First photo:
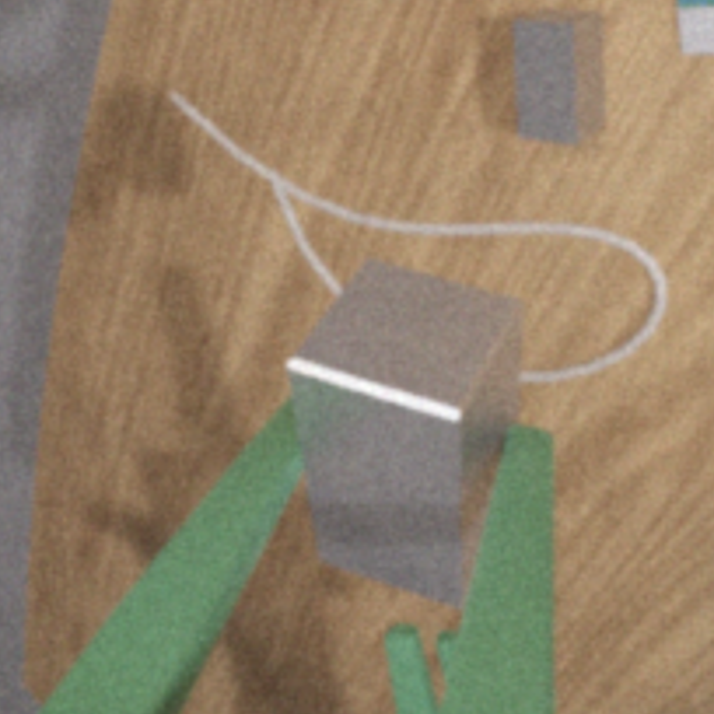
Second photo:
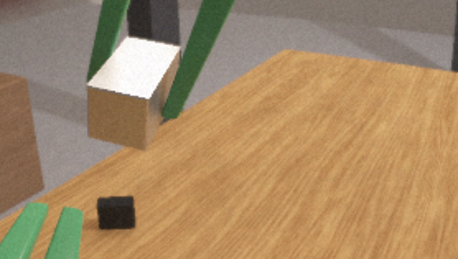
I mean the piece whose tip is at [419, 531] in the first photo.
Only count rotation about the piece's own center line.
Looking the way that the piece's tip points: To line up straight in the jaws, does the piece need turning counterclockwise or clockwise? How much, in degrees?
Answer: Counterclockwise, 12°
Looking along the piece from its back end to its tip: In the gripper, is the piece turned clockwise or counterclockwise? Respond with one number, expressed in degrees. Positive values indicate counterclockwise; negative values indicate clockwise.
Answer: -12
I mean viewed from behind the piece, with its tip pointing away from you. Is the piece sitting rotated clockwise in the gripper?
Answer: Yes
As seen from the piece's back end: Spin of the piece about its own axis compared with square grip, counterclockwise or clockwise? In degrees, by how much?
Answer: Clockwise, 12°
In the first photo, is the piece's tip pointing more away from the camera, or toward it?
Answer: Away
